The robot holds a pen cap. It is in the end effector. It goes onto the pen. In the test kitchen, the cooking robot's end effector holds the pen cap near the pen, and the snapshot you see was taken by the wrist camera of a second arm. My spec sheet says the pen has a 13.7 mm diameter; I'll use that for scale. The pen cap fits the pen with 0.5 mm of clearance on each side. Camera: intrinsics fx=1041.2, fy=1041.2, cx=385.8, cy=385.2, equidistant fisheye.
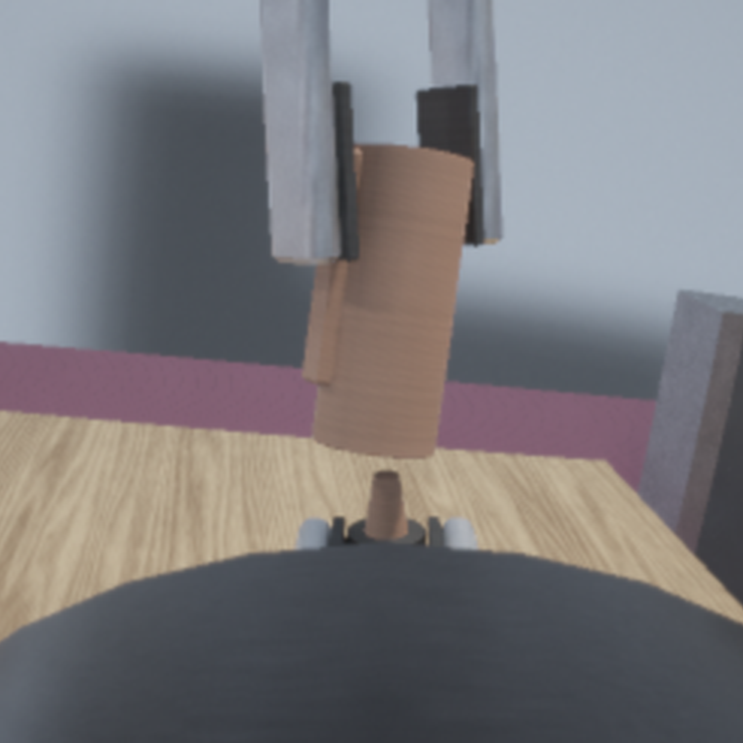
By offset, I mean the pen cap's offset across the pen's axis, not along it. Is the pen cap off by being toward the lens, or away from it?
Toward the lens, 4.1 mm.

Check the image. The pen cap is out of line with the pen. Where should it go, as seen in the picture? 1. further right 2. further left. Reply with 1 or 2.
1

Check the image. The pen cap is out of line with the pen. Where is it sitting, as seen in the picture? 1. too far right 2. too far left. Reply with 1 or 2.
2

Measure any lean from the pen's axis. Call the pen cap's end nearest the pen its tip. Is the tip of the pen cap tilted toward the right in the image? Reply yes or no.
no

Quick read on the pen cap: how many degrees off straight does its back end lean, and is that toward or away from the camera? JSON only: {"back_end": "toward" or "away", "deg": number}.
{"back_end": "away", "deg": 10.8}

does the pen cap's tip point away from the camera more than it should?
no

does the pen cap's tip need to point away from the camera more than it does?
yes
